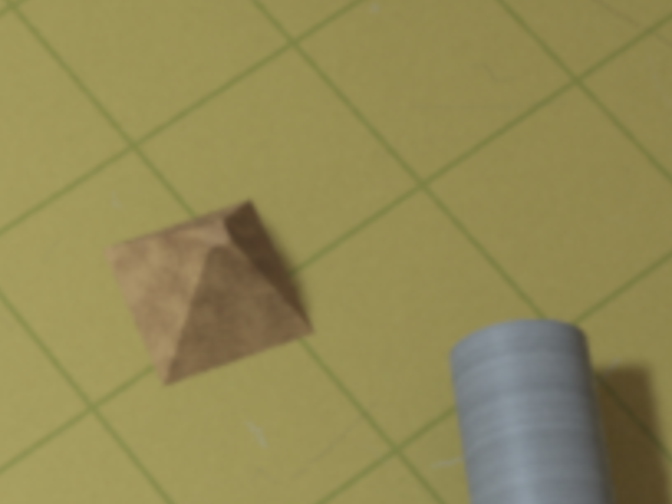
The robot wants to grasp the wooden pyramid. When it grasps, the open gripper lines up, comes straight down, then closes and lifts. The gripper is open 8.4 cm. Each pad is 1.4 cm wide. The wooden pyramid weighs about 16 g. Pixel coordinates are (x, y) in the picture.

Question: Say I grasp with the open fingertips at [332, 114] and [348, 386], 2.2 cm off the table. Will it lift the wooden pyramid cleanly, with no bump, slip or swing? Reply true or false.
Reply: false
